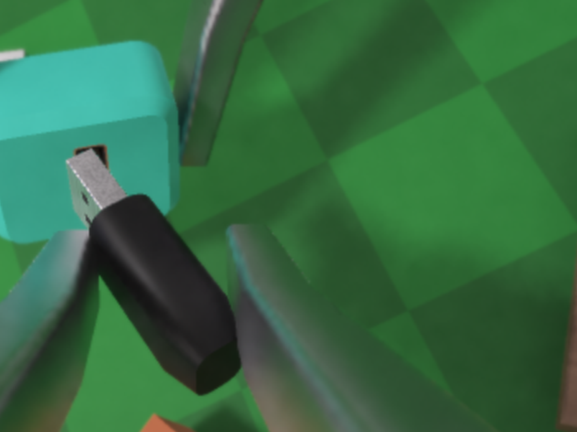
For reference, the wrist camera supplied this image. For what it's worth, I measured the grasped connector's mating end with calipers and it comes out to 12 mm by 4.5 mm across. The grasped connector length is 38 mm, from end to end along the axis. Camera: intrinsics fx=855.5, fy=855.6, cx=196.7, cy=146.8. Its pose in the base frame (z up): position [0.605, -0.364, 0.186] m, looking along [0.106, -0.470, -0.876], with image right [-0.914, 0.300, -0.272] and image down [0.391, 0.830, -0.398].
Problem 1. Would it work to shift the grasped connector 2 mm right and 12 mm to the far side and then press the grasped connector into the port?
No. Tilt the grasped connector's back end 20° left, pivoting on its tip. Then make that move, and push it straight in.

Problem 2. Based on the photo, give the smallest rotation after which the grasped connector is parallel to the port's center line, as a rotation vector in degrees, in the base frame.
[8, 4, -18]

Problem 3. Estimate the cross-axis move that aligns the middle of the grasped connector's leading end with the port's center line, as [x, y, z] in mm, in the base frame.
[1.9, 2.8, -11.7]

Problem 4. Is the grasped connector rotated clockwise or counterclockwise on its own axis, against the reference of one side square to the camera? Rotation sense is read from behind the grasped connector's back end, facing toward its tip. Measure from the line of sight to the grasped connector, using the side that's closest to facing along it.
clockwise

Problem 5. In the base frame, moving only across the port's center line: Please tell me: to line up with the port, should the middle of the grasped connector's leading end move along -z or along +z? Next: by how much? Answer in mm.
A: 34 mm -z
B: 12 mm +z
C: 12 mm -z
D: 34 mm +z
C

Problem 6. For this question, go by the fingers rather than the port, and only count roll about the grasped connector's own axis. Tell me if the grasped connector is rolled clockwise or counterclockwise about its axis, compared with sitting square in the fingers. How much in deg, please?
0°

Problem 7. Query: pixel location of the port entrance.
(92, 171)

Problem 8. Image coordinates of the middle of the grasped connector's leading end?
(82, 179)

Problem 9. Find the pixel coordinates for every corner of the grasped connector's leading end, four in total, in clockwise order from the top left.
(64, 159), (91, 147), (98, 197), (73, 209)

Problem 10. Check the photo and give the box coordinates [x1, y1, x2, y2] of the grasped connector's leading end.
[64, 147, 98, 209]

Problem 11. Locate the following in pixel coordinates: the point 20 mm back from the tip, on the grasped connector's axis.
(148, 269)

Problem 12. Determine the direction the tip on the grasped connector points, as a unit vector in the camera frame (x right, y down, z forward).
[-0.54, -0.62, 0.56]

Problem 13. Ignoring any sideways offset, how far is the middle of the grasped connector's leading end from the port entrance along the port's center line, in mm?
12 mm

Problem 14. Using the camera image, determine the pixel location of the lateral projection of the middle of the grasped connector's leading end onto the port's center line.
(103, 223)

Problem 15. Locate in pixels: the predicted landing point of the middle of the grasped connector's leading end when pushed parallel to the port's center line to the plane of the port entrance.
(72, 126)

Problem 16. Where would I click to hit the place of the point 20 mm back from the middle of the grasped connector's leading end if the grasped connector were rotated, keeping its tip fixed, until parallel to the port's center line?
(102, 284)
